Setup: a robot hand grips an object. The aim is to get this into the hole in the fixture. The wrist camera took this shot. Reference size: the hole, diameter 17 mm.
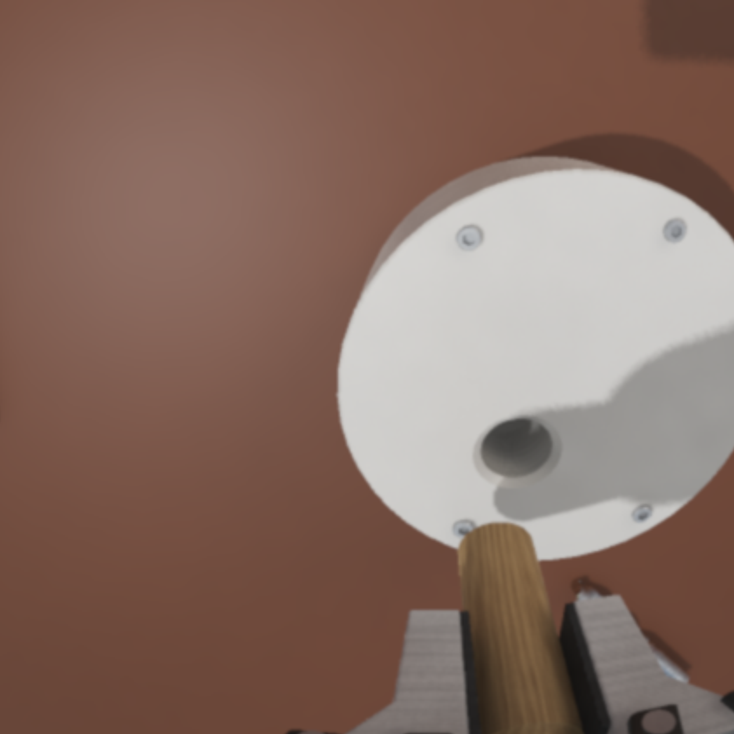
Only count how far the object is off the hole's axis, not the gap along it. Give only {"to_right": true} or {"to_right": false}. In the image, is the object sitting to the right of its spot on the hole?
{"to_right": false}
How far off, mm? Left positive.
8.7 mm
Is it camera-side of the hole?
No.
